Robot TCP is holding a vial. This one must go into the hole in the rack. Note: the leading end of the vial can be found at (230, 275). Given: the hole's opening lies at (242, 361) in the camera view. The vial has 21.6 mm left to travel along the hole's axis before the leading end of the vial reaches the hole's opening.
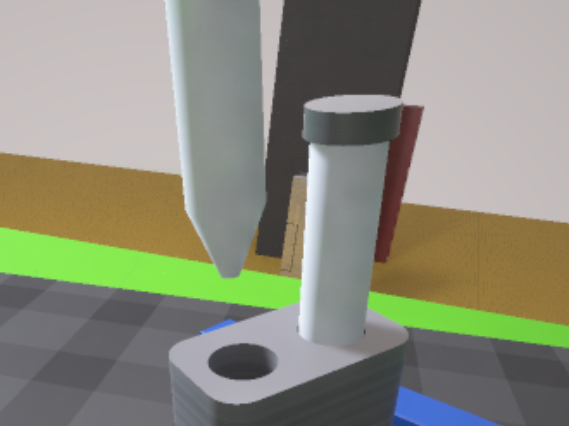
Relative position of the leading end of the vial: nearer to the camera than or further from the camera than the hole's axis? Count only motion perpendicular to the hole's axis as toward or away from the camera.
nearer
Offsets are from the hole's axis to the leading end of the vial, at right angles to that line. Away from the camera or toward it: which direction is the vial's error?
Toward the camera.
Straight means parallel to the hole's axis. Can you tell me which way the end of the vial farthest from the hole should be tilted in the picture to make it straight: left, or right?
Right
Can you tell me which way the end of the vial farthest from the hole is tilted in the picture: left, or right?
Left
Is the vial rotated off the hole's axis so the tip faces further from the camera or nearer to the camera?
nearer
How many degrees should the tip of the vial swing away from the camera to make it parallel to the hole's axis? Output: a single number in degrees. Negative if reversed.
6
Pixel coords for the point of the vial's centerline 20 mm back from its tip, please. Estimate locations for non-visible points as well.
(223, 165)
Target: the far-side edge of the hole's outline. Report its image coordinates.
(242, 343)
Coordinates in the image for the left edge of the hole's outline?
(207, 361)
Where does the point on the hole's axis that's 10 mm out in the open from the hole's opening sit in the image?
(242, 320)
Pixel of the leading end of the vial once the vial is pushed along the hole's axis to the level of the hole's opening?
(231, 369)
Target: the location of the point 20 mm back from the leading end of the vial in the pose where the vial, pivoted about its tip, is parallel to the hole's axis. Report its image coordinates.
(228, 167)
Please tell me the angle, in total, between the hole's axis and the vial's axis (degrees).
7
